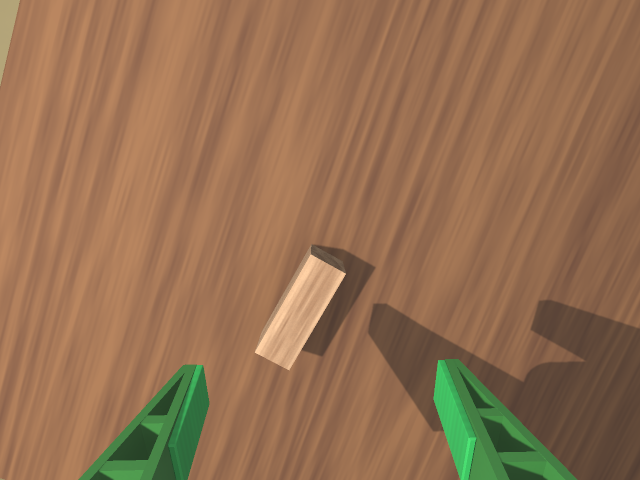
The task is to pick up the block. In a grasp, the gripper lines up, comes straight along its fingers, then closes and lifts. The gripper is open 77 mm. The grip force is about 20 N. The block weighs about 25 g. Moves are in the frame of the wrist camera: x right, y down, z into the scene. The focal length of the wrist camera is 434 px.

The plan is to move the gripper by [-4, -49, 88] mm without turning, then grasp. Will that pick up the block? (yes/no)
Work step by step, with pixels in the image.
Open fingertips: [241, 239] and [383, 237]
Their height above the table: 24 mm
Way in: clear.
The fingers overlap it by 10 mm from their tips.
They meet a corner or a slope.
That's too steep for friction to hold.
Answer: no
